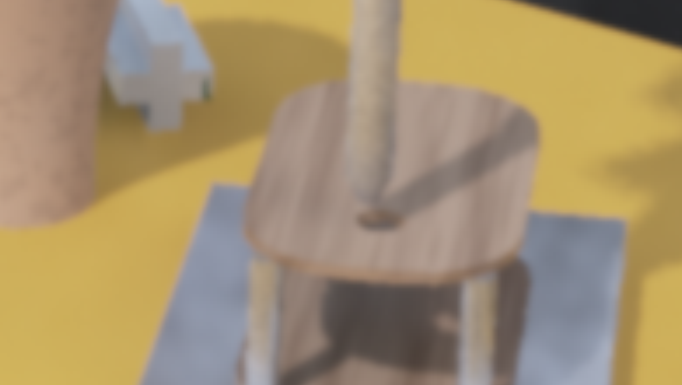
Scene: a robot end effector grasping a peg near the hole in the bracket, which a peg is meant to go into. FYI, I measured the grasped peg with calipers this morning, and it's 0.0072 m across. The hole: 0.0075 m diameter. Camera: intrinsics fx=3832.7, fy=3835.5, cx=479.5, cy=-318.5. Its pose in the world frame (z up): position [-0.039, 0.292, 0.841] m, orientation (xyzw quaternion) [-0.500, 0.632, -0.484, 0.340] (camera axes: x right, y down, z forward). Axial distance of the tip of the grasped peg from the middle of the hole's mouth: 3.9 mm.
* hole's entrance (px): x=380, y=220
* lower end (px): x=368, y=200
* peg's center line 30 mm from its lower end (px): x=377, y=16
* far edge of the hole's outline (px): x=380, y=210
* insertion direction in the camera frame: [-0.05, 0.95, 0.30]
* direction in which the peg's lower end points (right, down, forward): [-0.05, 0.95, 0.30]
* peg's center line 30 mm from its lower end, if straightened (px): x=377, y=16
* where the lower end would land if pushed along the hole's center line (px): x=366, y=224
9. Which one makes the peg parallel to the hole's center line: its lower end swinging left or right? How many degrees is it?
0.0 degrees
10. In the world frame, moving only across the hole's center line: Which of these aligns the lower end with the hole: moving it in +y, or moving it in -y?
-y
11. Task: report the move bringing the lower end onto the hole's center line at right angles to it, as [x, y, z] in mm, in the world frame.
[1.0, -2.4, 0.0]
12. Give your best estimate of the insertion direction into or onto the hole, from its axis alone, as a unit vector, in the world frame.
[0.00, 0.00, -1.00]
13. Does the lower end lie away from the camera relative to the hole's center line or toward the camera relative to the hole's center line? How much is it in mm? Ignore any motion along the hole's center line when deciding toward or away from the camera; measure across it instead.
toward, 2 mm
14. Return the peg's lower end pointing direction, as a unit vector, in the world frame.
[0.00, 0.00, -1.00]
